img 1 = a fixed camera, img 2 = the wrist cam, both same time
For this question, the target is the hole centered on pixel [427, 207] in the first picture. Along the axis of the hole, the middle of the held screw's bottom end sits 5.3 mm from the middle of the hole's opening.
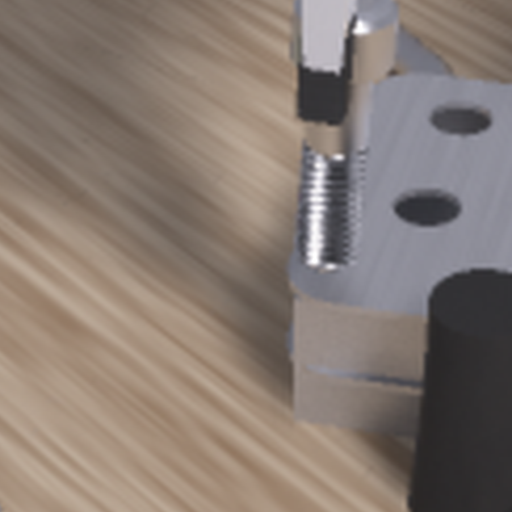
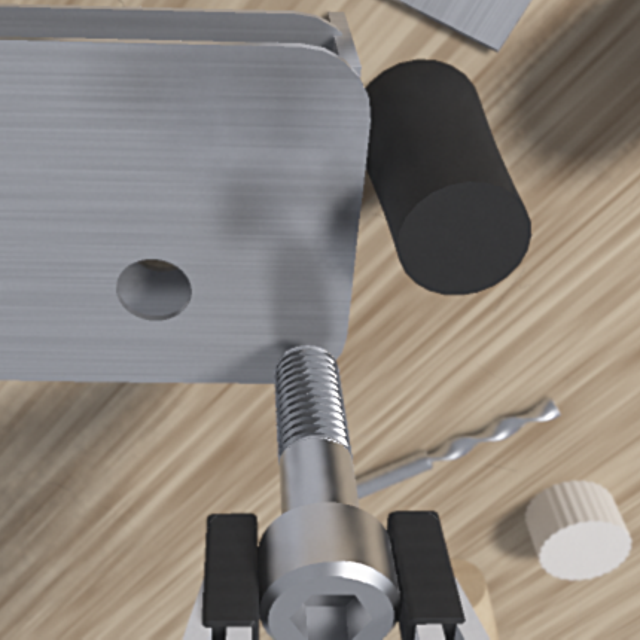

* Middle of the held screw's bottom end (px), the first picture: (325, 253)
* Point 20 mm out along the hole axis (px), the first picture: (430, 118)
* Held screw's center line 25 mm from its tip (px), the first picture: (335, 138)
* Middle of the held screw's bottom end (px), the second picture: (306, 370)
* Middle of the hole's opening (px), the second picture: (153, 290)
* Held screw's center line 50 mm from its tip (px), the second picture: (328, 597)
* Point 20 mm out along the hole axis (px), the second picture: (142, 362)
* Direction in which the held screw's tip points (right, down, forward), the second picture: [-0.01, -0.51, 0.86]
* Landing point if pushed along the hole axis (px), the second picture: (304, 351)
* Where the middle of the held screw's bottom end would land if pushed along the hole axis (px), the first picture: (325, 277)

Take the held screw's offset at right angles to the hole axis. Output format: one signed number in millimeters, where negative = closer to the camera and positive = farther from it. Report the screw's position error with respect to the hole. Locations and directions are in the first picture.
-24.2

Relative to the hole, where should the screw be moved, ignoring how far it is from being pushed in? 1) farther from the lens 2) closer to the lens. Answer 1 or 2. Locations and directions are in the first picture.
1

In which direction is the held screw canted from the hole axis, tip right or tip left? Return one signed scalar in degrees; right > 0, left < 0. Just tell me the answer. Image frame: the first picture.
-3

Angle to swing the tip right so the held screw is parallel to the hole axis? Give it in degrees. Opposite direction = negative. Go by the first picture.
3
